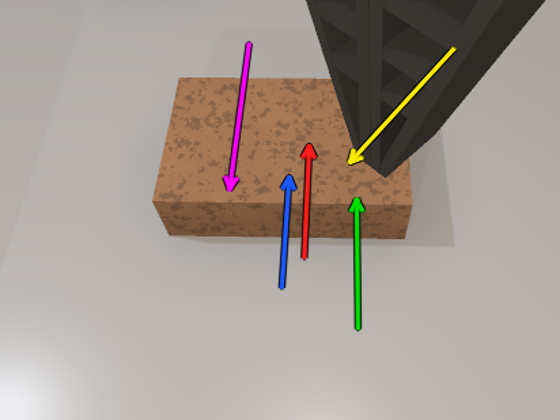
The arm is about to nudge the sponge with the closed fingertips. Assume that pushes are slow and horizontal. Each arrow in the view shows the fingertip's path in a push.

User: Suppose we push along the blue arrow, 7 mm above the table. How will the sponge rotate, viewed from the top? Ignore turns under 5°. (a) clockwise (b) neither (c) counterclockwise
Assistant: b
